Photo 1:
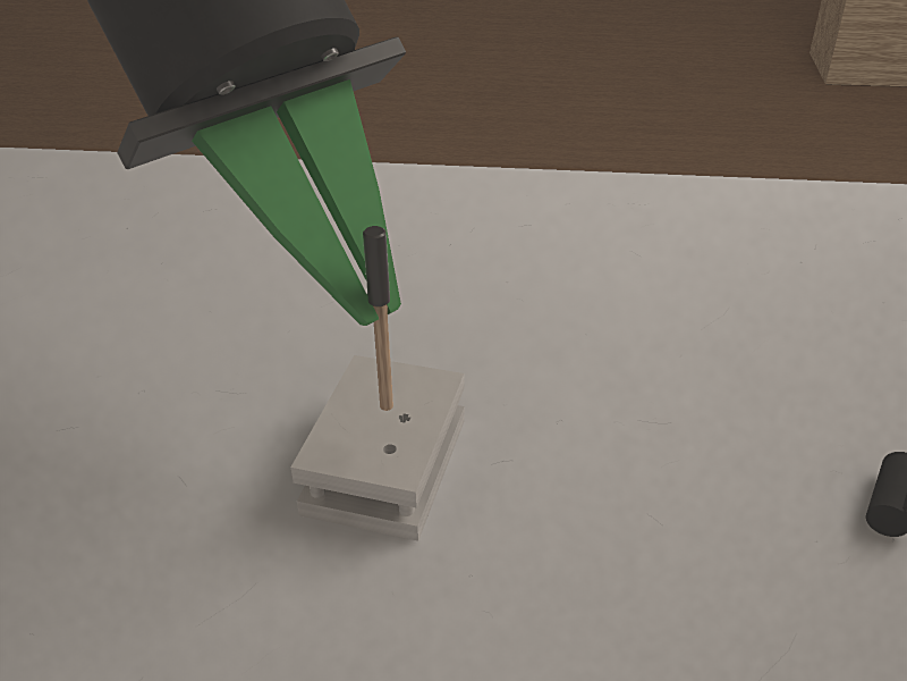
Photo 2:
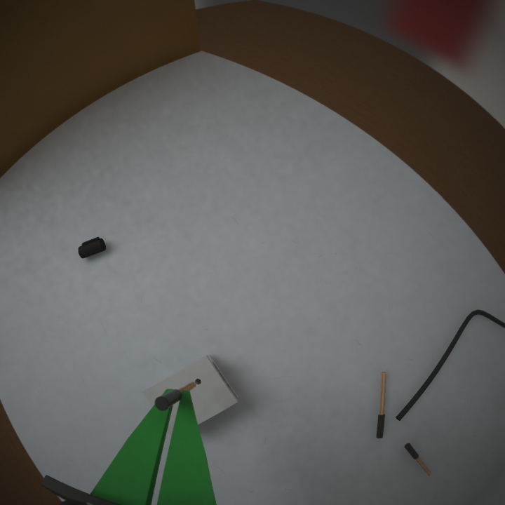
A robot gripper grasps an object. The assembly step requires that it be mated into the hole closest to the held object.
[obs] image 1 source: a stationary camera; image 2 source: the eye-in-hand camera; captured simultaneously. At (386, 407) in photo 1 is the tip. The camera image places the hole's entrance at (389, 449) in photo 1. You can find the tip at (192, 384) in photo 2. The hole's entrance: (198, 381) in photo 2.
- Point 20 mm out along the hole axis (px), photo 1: (386, 404)
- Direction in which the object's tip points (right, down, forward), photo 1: [0.01, 0.79, 0.61]
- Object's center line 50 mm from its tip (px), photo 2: (171, 397)
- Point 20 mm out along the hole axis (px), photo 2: (192, 385)
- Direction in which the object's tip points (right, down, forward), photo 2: [0.02, 0.38, 0.93]
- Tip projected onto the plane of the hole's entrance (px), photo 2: (197, 381)
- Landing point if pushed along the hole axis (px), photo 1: (390, 448)
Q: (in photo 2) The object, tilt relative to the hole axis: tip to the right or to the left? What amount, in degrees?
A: Right, 0.5°
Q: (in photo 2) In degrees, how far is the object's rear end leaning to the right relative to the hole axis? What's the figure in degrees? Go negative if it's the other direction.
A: -0.5
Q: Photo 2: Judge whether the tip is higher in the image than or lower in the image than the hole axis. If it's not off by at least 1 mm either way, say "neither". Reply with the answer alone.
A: neither
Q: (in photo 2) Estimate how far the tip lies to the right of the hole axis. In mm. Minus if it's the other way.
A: 0
